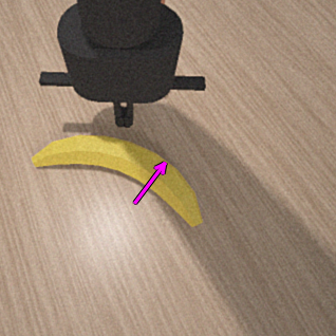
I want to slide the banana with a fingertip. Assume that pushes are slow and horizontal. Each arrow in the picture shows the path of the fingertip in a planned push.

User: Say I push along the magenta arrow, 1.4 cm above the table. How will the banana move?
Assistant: It slides, and turns counterclockwise by about 25° (seen from above).
